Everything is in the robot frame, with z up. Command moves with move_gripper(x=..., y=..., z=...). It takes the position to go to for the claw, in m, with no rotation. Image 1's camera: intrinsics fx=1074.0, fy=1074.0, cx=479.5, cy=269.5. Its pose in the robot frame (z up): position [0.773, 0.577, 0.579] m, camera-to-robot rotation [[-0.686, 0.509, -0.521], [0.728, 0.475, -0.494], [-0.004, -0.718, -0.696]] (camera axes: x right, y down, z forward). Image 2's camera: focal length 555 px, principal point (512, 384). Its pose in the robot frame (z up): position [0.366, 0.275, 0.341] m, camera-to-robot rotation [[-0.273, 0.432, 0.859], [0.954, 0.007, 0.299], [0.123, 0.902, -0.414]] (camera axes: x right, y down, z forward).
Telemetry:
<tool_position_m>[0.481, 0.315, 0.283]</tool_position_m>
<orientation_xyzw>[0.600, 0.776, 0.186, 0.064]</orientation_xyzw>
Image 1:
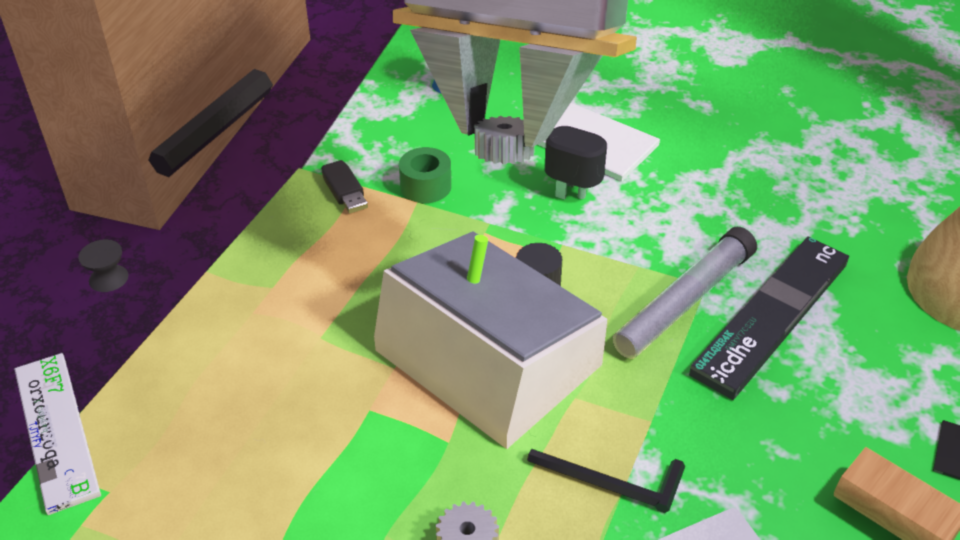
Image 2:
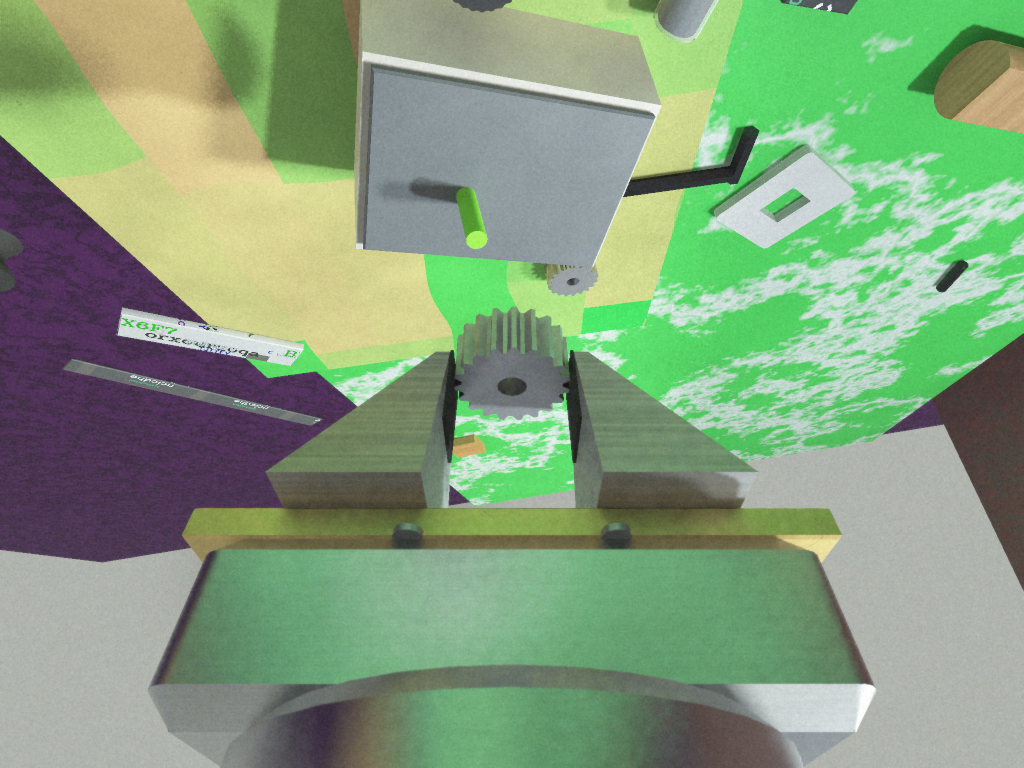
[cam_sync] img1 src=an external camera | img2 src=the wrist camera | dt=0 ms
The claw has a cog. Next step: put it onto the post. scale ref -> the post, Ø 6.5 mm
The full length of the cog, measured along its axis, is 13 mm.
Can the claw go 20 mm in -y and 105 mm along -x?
move_gripper(x=0.376, y=0.295, z=0.283)
